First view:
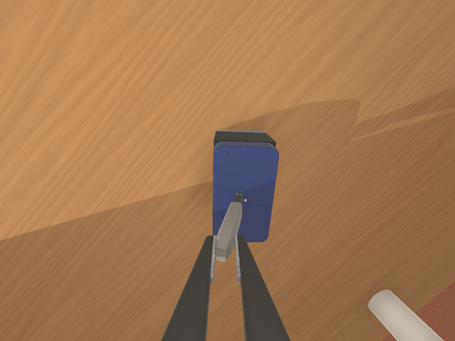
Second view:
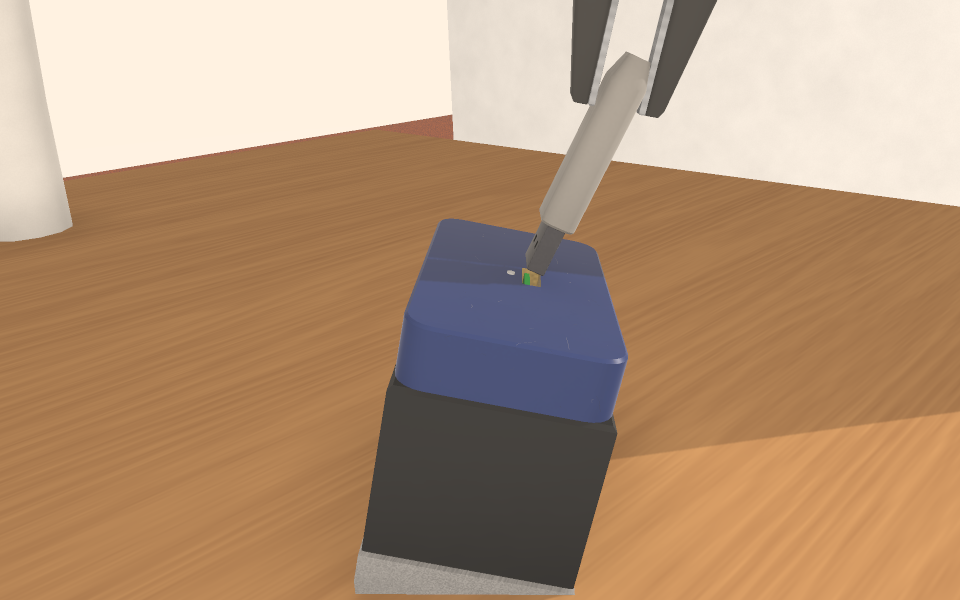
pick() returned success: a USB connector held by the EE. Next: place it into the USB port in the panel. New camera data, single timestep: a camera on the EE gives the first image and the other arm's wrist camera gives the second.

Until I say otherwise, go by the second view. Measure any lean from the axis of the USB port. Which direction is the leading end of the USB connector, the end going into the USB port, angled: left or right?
left
